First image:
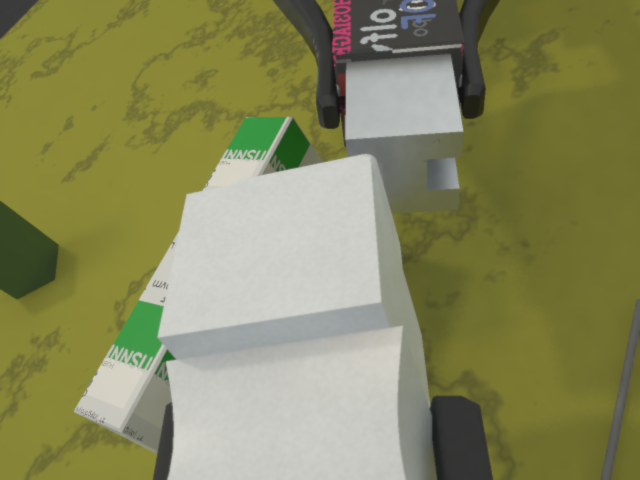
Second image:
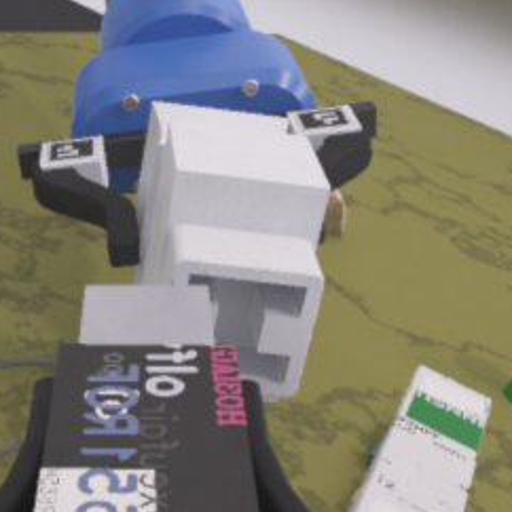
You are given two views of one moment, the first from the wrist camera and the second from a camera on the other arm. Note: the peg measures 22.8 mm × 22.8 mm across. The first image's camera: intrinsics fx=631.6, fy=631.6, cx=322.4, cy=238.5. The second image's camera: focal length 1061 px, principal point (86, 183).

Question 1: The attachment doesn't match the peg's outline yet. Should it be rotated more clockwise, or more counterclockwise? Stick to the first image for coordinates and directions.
It should be rotated more clockwise.

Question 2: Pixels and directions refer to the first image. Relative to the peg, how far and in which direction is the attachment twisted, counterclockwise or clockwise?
It's twisted 9° counterclockwise.

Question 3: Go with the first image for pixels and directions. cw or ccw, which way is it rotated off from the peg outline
ccw

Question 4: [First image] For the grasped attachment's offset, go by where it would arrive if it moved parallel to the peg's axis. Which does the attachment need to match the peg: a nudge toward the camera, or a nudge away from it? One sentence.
It needs a nudge toward the camera.

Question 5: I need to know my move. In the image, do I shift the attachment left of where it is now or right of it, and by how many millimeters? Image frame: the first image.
Right of it, 18 mm

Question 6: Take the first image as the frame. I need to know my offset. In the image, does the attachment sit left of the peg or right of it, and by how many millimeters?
Left of it, 18 mm

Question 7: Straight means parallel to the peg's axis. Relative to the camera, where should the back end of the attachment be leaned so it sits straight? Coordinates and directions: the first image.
Away from the camera

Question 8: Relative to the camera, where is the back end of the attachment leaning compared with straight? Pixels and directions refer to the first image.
Toward the camera

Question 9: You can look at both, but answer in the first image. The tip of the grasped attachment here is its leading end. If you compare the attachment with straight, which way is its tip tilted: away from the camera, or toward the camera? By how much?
Away from the camera, 2 degrees

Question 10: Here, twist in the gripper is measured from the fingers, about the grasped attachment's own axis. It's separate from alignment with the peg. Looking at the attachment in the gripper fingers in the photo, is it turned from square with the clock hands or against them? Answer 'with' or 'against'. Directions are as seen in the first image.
against

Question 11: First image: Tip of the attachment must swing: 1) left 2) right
2

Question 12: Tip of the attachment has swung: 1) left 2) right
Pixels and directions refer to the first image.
1
